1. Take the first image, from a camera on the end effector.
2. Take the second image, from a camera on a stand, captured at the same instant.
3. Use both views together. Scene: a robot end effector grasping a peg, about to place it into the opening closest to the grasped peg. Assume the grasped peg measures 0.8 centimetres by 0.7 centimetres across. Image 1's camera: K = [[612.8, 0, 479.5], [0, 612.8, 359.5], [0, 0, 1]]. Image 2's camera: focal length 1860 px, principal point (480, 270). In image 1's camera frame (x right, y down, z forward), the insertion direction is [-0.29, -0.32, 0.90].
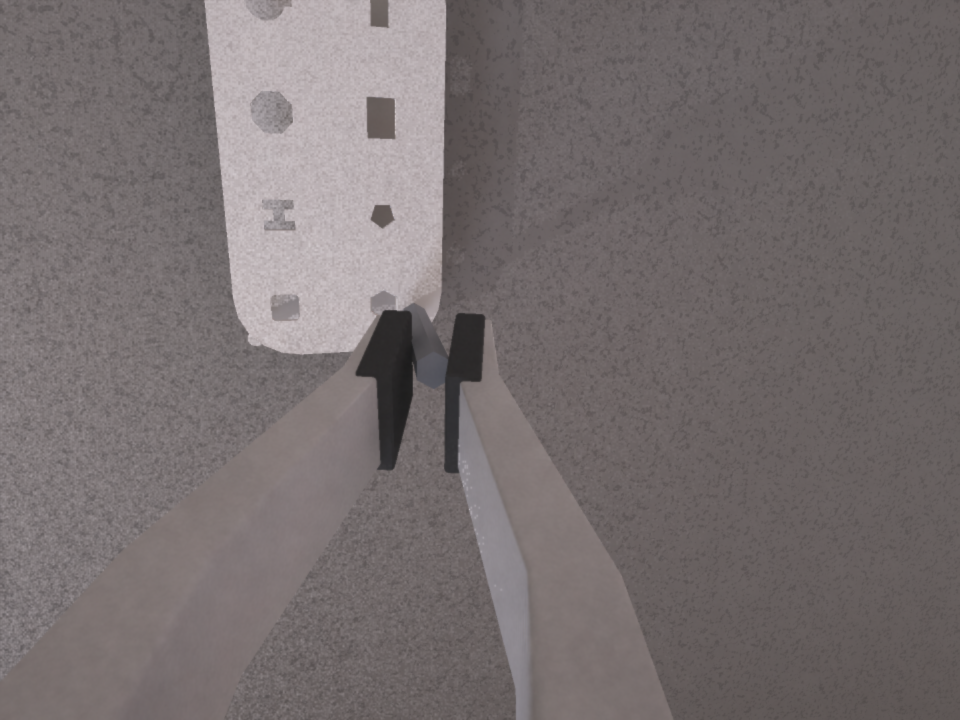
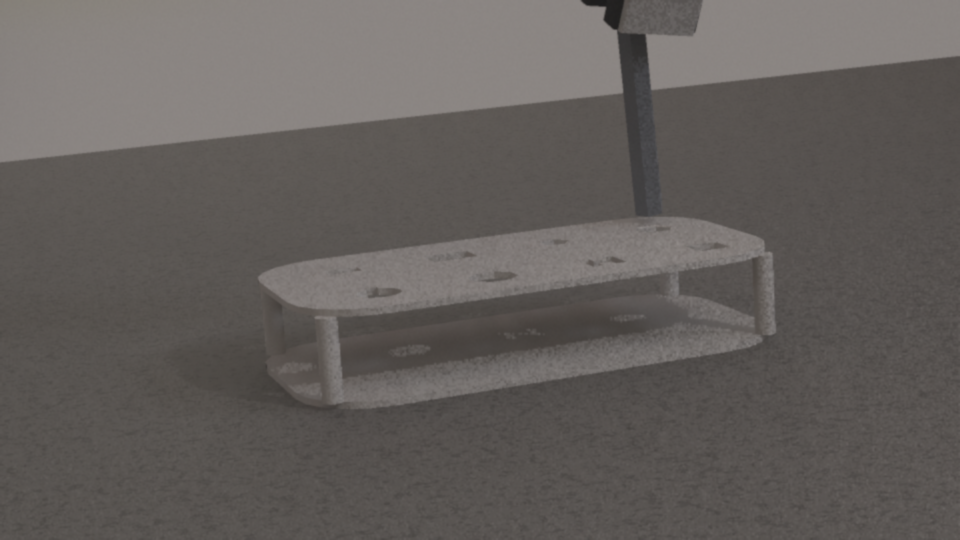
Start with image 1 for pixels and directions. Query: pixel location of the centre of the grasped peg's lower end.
(413, 314)
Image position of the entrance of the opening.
(384, 304)
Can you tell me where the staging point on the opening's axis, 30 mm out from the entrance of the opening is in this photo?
(399, 330)
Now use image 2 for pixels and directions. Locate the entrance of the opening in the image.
(654, 228)
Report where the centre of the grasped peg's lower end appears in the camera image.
(649, 212)
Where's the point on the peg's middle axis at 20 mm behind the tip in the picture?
(642, 140)
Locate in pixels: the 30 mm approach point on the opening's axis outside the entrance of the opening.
(648, 114)
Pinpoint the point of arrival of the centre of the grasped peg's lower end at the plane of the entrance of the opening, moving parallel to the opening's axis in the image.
(649, 222)
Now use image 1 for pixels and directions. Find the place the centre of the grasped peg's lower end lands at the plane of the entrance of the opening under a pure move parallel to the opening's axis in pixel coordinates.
(412, 312)
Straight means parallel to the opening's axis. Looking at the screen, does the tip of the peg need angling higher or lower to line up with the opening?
Higher
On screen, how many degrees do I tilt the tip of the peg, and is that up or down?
7°, up
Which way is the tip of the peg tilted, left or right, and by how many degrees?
Right, 8 degrees
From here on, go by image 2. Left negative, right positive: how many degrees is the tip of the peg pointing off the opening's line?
3°
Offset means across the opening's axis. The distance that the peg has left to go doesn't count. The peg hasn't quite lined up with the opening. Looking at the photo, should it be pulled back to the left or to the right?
It should be pulled back to the right.
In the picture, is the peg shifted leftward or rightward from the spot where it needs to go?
It's shifted leftward.
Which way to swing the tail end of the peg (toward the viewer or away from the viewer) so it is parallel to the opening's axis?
away
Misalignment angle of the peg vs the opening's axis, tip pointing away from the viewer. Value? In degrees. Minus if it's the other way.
+10
